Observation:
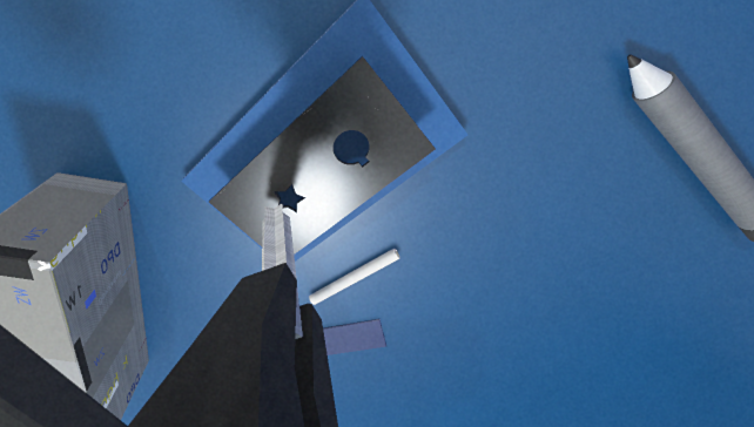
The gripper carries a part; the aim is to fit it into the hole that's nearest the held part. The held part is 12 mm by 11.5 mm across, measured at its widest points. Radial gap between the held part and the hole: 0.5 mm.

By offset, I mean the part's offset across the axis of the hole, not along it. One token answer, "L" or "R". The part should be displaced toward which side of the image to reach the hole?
R

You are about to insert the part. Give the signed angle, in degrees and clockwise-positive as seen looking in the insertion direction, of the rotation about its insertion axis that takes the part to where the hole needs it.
-17.7°

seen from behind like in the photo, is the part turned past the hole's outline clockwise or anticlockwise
clockwise

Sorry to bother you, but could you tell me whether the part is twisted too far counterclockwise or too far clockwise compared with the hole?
Clockwise

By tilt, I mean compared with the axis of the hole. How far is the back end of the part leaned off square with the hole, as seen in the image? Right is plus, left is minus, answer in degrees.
7.5°

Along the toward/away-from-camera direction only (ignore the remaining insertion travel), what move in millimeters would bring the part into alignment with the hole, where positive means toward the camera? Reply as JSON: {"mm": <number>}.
{"mm": 3.8}

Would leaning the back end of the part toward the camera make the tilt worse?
Yes

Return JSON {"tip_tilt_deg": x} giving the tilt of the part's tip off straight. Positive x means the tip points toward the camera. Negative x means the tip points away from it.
{"tip_tilt_deg": -3.1}

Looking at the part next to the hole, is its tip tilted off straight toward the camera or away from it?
Its tip is tilted off away from the camera.
